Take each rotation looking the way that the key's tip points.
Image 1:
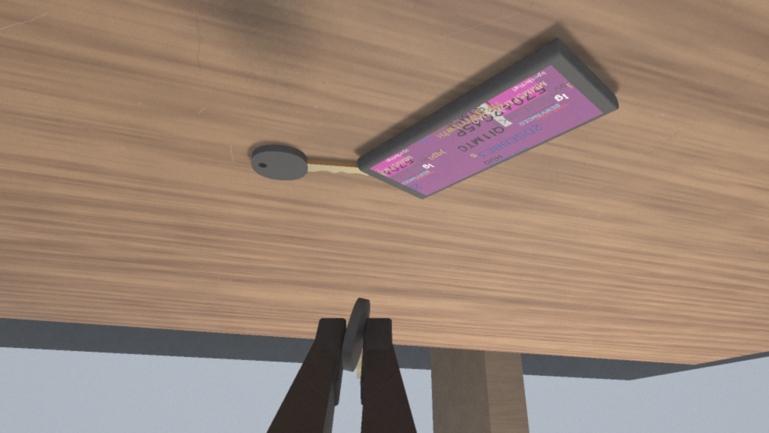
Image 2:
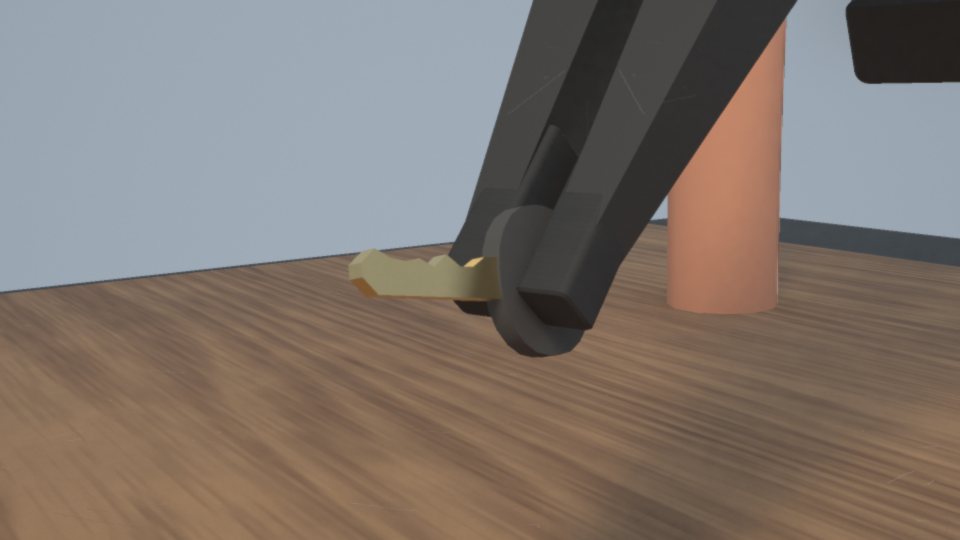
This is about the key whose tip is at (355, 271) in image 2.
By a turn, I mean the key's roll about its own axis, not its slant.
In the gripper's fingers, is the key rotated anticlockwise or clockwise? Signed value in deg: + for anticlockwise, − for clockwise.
-13.7
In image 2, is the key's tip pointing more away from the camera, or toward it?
toward
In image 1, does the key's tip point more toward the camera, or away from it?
away
